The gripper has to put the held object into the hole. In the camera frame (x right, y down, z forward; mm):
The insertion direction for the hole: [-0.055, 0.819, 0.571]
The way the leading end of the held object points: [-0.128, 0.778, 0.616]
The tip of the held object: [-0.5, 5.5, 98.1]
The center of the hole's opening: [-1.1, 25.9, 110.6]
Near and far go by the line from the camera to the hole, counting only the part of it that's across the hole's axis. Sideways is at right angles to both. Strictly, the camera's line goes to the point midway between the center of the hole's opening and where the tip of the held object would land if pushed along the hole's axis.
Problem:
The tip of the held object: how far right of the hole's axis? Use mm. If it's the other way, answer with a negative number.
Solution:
-0.8

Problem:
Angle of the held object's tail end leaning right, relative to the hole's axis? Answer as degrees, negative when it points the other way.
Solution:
4

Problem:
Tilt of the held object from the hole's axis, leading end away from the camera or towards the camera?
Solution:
Away

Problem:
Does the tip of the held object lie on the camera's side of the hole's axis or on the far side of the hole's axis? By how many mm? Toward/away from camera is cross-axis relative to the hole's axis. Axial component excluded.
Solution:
Far side, 1.3 mm
